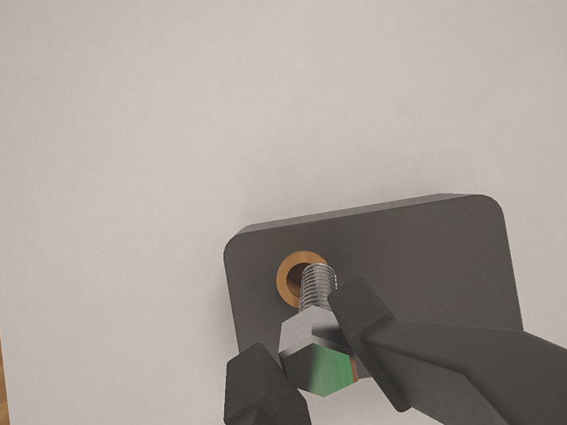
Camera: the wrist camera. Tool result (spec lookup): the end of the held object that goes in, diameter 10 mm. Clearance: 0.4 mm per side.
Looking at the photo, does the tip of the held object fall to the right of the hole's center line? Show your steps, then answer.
Tip at (318, 276), hole at (304, 280)
Gap along the axis ≈ 2.0 mm
Pushed straight in, it lands at (318, 274)
Its miss has a component of 13.7 px to the right
Scale that way ≈ 3.44 px/mm
Offset = 13.7 / 3.44 = 4.0 mm
Answer: Yes
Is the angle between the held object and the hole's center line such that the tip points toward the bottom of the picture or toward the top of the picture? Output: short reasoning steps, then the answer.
Tip at (318, 276)
30 mm back along its center line: (318, 361)
If it were straight, that would be at (331, 310)
The difference has a component of 56.9 px toward the bottom of the picture
At about 4.74 px/mm, that's 56.9 / 4.74 = 12.0 mm
Its tail end leans asin(12.0 / 30) = 24° that way, so its tip points toward the top of the picture
Answer: Up
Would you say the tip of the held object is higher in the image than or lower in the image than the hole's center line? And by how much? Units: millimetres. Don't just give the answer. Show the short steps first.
Tip at (318, 276), hole at (304, 280)
Gap along the axis ≈ 2.0 mm
Pushed straight in, it lands at (318, 274)
Its miss has a component of 6.4 px toward the top of the picture
Scale that way ≈ 3.43 px/mm
Offset = 6.4 / 3.43 = 1.9 mm
Answer: 1.9 mm higher
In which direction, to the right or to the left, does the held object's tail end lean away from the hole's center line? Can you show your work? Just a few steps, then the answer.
Tip at (318, 276)
30 mm back along its center line: (318, 361)
If it were straight, that would be at (331, 310)
The difference has a component of 11.4 px to the left
At about 4.78 px/mm, that's 11.4 / 4.78 = 2.4 mm
Its tail end leans asin(2.4 / 30) = 5° that way, so its tip points to the right
Answer: Left
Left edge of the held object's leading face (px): (302, 275)
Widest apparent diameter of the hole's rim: 37 px
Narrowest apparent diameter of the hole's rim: 36 px
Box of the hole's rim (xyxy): [286, 262, 322, 299]
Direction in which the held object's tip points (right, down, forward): [0.12, -0.40, 0.91]
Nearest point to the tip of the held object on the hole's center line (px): (304, 282)
